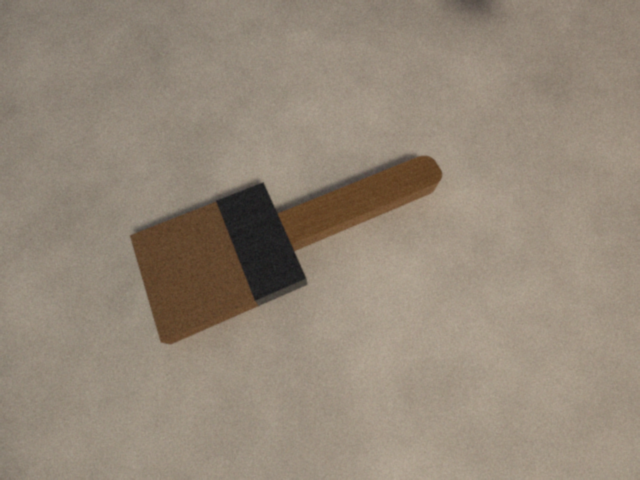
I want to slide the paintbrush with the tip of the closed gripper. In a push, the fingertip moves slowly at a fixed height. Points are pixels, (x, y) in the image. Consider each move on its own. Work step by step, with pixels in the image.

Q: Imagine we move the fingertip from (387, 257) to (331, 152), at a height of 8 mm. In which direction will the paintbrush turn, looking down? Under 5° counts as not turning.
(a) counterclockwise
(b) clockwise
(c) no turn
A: Center of mass: (269, 239)
Looking along the push, its line passes 49 mm right of the center of mass.
Pushing on the right turns it counterclockwise.
Answer: a

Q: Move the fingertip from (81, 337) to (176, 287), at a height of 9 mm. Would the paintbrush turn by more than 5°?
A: Center of mass: (269, 239)
The line of the push goes through the center of mass.
That leaves almost no lever to turn it.
Answer: No.

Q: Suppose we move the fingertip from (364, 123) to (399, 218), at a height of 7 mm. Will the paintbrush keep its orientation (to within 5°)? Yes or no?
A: Center of mass: (269, 239)
Looking along the push, its line passes 67 mm left of the center of mass.
Pushing on the left turns it clockwise.
Answer: No

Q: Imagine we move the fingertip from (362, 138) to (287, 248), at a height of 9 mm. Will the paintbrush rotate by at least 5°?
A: Center of mass: (269, 239)
Looking along the push, its line passes 11 mm left of the center of mass.
Pushing on the left turns it clockwise.
Answer: Yes.

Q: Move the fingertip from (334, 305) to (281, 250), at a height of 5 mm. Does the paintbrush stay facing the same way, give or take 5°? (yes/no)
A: Center of mass: (269, 239)
Looking along the push, its line passes 1 mm right of the center of mass.
That leaves almost no lever to turn it.
Answer: yes
